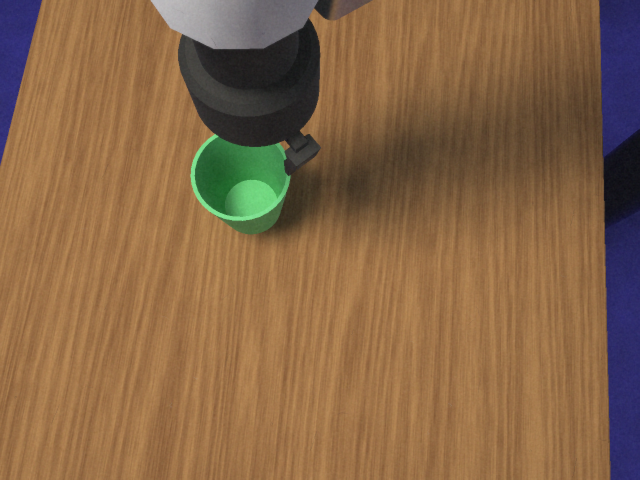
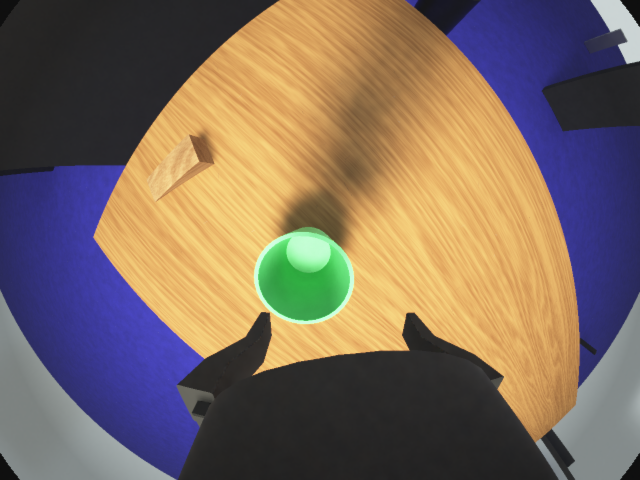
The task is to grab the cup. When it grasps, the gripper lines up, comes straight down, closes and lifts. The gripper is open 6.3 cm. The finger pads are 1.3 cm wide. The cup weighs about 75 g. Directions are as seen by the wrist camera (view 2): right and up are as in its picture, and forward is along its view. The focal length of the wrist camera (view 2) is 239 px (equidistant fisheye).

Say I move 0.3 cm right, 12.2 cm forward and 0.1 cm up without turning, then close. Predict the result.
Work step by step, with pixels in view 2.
Open fingertips: (299, 279) and (364, 280)
Their height above the table: 6.8 cm
Way in: clear.
The fingers overlap it by 2.5 cm from their tips.
Width at the pads: 0.8 cm
Once gripped, the pads press on it about 5° from head-on.
Weight: about 75 g
Center of mass: (306, 262), 4.0 cm horizontally from the middle of where it's gripped
The pads can hold that.
Answer: It's held firmly, and lifts cleanly.
